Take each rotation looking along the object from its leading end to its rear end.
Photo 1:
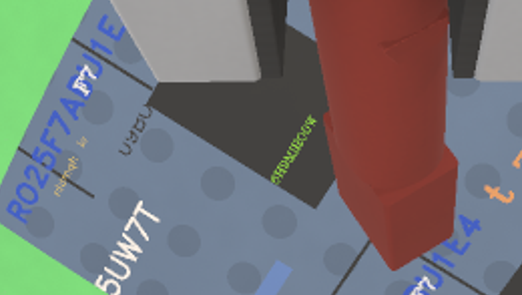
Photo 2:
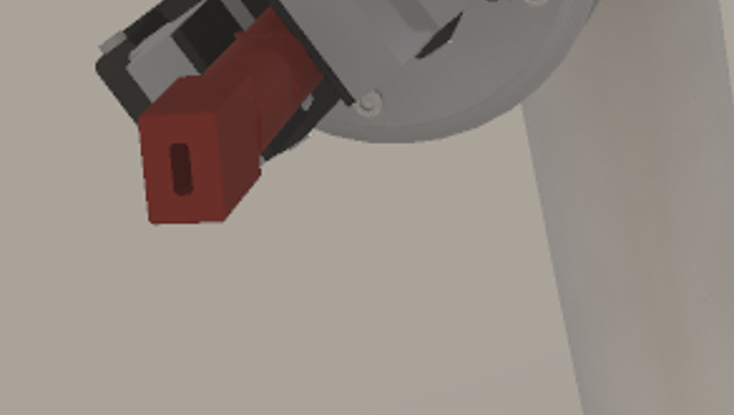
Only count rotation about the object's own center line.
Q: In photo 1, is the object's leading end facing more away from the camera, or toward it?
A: away
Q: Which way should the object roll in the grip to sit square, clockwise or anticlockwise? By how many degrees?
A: anticlockwise, 32°
